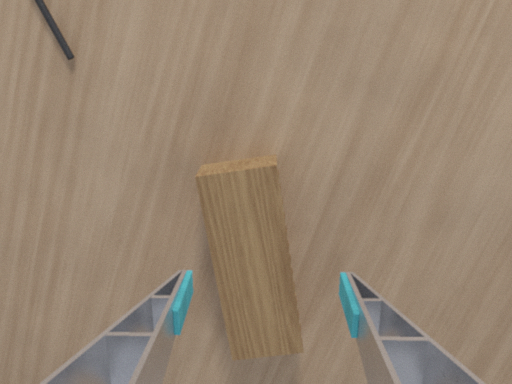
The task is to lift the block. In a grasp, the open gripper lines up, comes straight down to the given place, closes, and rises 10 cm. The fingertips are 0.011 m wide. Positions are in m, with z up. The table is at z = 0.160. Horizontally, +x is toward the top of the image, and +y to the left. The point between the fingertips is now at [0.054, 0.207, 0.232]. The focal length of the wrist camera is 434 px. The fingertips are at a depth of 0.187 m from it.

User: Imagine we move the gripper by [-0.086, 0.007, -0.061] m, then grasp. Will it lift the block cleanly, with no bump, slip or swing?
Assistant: No.
